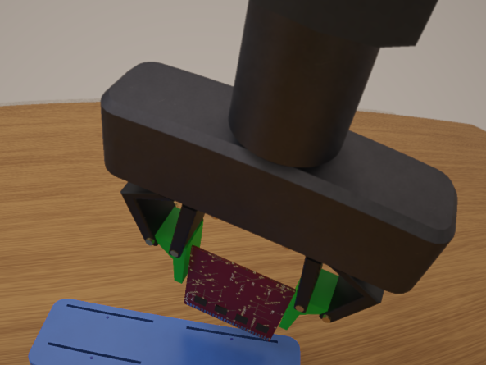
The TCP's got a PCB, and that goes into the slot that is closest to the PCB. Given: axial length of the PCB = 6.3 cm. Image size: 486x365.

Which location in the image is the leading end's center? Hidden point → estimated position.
[226, 321]

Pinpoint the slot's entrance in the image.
[232, 334]

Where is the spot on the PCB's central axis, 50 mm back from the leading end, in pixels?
[239, 280]

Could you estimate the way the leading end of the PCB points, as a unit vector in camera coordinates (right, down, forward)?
[-0.09, 0.58, 0.81]

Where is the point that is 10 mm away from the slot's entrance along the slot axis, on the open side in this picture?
[234, 324]

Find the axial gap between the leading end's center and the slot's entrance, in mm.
12 mm

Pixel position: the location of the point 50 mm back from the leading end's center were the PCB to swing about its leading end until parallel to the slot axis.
[237, 262]

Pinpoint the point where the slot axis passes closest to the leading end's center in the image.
[234, 323]

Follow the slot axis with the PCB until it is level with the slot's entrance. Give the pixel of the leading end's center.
[224, 333]

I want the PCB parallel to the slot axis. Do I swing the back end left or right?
Left

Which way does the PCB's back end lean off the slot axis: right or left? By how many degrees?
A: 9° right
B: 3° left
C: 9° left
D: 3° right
D

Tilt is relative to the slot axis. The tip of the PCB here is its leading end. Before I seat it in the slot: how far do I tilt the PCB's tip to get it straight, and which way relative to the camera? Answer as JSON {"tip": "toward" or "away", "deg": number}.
{"tip": "toward", "deg": 16}

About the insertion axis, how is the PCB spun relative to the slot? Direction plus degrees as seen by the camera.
CW 15°
